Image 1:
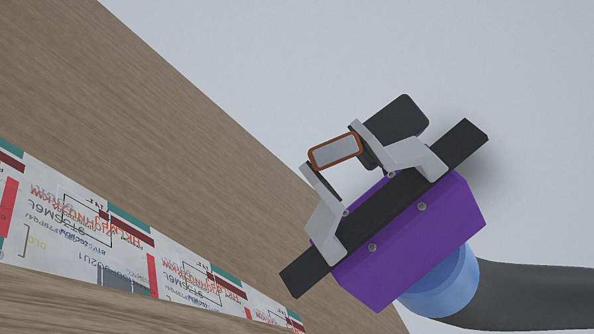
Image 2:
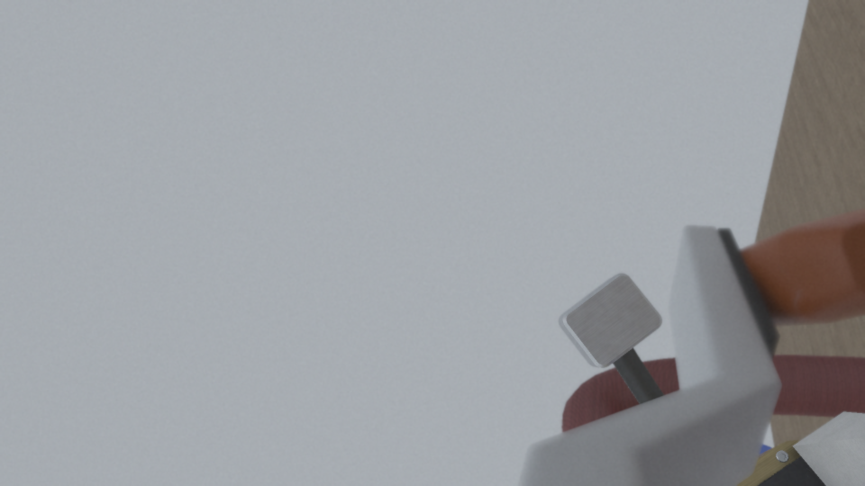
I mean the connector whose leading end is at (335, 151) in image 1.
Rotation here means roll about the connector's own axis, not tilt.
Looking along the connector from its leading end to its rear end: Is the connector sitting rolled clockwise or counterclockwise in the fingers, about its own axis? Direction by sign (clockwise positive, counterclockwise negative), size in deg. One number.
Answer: 17
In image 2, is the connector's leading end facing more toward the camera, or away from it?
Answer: away
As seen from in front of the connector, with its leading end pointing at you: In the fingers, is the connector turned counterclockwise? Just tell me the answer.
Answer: no
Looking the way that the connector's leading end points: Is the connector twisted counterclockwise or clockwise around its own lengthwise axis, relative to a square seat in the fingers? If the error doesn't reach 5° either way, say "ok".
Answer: counterclockwise
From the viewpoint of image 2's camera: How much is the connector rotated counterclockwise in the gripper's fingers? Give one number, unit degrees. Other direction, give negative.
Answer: 17
